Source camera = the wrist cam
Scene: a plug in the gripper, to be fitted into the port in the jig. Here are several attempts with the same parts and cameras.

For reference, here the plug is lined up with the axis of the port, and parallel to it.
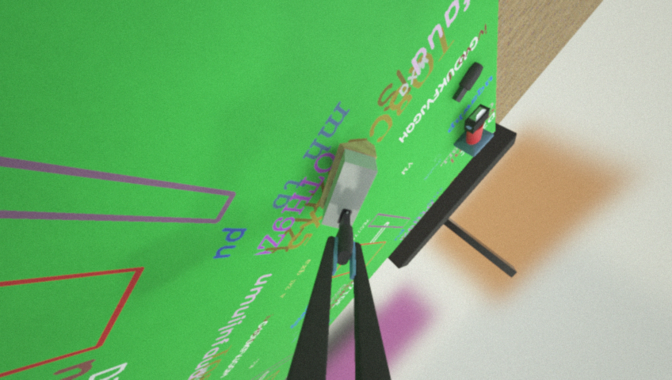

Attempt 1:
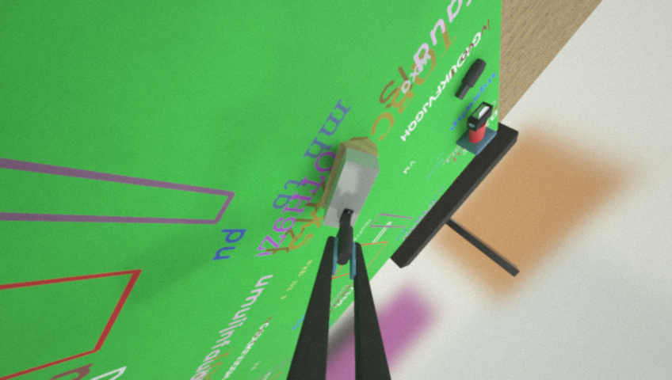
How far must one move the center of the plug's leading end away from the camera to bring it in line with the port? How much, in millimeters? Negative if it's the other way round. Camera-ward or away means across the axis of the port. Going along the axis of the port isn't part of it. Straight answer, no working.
-1.7

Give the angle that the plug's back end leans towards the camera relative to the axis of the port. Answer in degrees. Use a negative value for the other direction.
-2
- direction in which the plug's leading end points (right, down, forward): [0.06, -0.60, 0.80]

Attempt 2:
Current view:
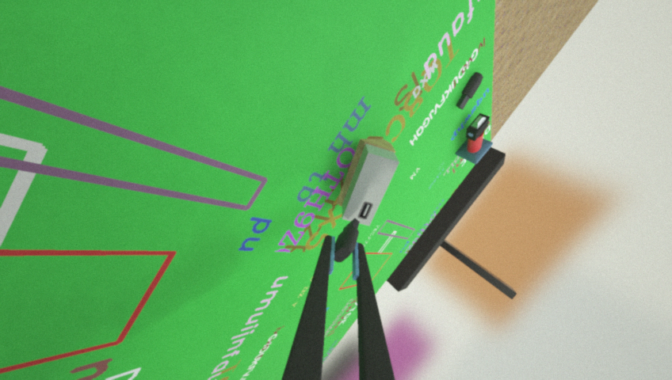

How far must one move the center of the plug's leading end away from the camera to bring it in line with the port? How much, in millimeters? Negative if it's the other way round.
-4.4

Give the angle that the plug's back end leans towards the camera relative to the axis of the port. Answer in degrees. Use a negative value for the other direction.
6
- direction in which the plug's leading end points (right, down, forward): [0.23, -0.41, 0.88]

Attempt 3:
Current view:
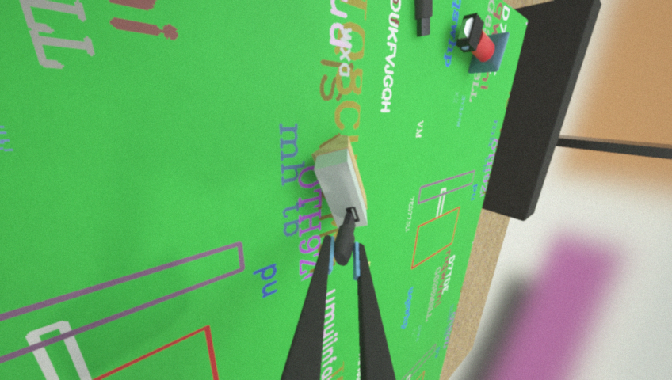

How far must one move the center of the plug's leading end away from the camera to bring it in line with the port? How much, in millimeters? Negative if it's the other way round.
-0.6

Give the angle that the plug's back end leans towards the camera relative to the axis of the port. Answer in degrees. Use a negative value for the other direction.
-3
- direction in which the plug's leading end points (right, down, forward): [0.23, -0.62, 0.75]

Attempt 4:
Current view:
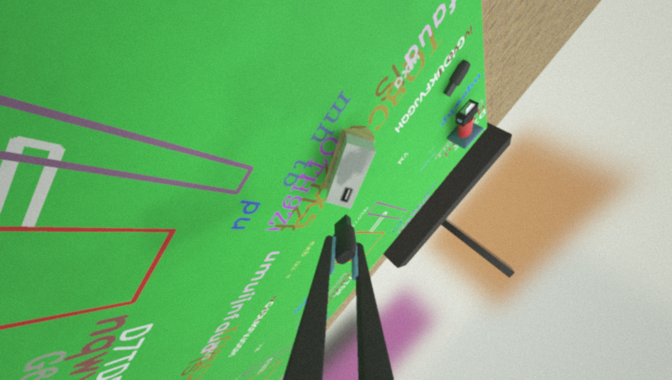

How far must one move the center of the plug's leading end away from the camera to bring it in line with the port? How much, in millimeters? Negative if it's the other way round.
-1.1

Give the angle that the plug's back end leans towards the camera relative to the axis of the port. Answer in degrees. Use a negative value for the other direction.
1
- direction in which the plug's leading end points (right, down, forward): [-0.04, -0.54, 0.84]

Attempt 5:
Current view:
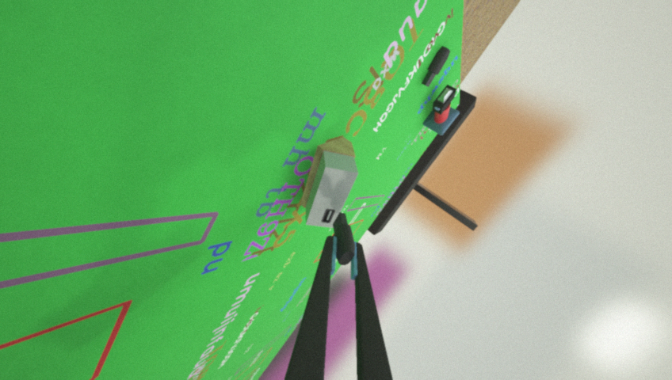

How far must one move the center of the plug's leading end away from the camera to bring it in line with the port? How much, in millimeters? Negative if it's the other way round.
3.8

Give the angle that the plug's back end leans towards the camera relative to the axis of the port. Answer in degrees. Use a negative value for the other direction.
4
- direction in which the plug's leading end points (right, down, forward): [-0.12, -0.61, 0.78]

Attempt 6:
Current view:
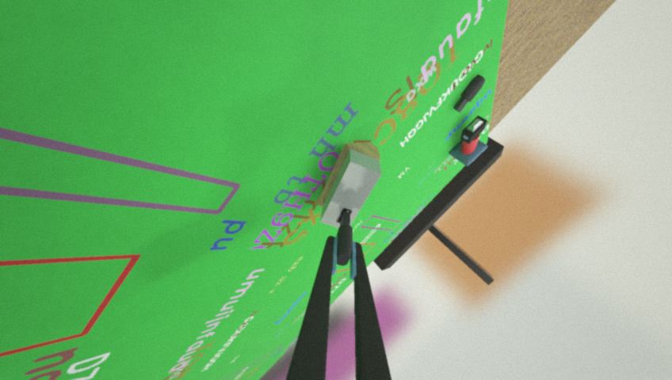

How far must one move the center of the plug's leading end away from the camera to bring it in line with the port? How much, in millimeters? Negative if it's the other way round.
2.8

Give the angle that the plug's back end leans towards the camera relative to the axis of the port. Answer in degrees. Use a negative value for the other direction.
-7
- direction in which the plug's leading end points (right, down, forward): [0.07, -0.67, 0.74]

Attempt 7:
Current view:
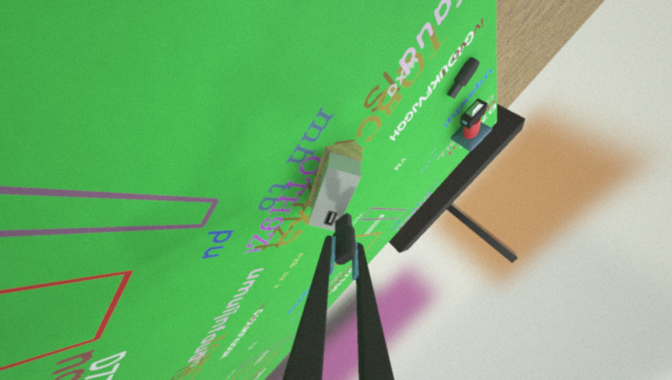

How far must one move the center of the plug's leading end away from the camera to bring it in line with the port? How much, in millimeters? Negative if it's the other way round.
5.3

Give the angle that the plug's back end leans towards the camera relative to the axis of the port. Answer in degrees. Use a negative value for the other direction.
0
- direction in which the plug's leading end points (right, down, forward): [0.00, -0.64, 0.77]
